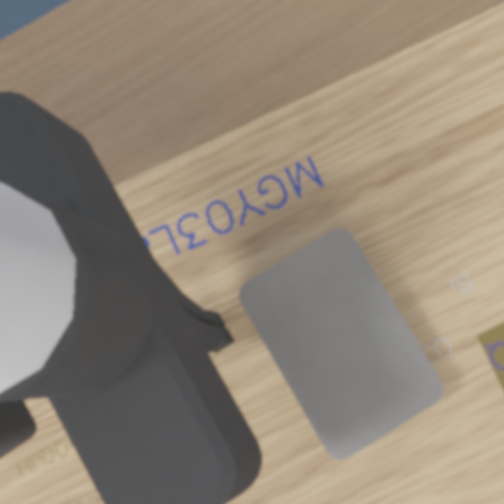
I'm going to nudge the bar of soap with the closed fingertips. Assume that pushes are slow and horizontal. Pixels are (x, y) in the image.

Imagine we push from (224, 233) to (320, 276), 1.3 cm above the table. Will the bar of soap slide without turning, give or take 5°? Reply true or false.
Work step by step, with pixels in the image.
In the image, it goes mostly right.
The center of mass is at (343, 342).
The push's line passes above the center of mass.
Pushing right, above the center of mass, turns it clockwise.
Answer: false
